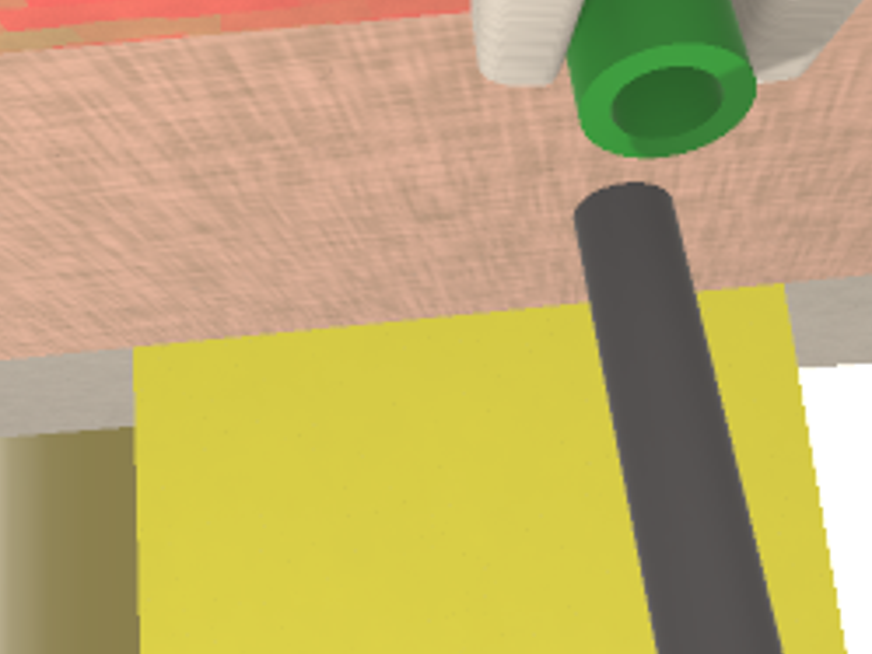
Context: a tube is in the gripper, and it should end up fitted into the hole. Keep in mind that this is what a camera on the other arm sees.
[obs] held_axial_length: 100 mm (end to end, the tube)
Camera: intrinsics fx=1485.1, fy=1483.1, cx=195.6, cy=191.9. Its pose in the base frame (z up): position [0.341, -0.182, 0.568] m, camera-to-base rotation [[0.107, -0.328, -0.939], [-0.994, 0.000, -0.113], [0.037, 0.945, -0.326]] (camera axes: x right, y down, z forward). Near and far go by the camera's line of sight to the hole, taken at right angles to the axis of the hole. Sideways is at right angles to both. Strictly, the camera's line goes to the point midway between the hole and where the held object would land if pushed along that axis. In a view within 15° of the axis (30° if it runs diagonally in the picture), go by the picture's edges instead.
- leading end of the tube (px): (623, 211)
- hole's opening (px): (666, 103)
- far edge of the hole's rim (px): (673, 136)
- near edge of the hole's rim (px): (659, 68)
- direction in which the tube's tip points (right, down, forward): [-0.01, -0.80, 0.60]
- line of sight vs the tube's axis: 55.9°
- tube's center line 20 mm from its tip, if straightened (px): (671, 429)
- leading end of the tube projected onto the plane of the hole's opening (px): (611, 160)
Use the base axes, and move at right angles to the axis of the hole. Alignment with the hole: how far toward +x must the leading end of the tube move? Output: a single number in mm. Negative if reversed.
+6.9
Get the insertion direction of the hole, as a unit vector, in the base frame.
[-0.32, -0.07, -0.94]
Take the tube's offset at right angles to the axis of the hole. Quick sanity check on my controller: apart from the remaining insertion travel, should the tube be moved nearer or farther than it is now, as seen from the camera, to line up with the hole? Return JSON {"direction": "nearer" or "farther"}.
{"direction": "nearer"}
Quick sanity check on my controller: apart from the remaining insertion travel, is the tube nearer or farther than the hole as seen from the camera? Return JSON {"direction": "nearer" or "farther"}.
{"direction": "farther"}
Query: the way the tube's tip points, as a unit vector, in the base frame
[-0.30, -0.06, -0.95]
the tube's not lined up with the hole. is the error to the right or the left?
to the left
